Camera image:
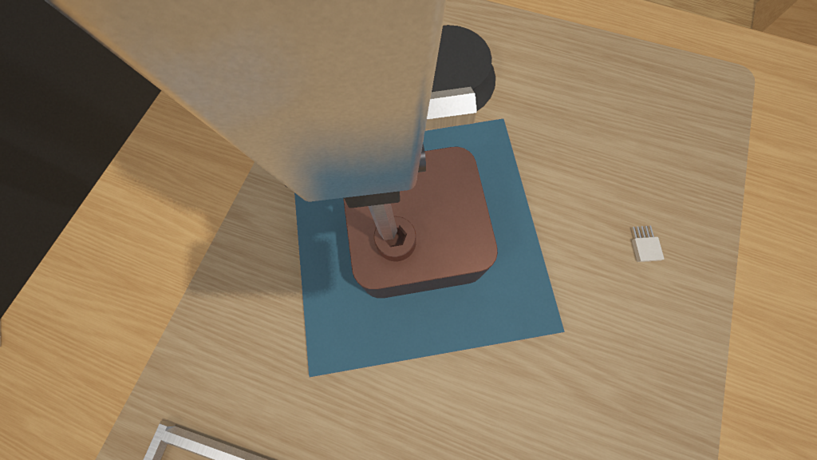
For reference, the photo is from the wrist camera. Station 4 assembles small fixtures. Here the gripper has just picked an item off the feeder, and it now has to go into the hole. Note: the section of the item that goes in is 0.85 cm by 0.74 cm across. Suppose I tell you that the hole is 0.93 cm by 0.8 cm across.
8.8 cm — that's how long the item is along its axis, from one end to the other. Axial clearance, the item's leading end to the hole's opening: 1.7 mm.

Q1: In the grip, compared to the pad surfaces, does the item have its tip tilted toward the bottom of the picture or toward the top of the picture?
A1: Down
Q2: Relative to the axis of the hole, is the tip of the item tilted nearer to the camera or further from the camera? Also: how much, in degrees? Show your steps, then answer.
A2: Tip at (388,232)
20 mm back along its center line: (383,216)
If it were straight, that would be at (384,217)
The difference has a component of 1.6 px further from the camera
At about 2.32 px/mm, that's 1.6 / 2.32 = 0.7 mm
Its upper end leans asin(0.7 / 20) = 2° that way, so its tip points nearer to the camera
Answer: Nearer, 2 degrees
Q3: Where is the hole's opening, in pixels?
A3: (394,235)
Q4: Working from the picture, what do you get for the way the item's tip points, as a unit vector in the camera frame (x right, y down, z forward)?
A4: [0.05, 0.33, 0.94]
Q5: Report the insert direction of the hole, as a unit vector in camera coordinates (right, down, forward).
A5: [0.02, 0.30, 0.95]
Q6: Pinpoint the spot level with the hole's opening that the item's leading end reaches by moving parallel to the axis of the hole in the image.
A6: (388,233)
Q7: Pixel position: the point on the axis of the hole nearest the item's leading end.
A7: (394,234)
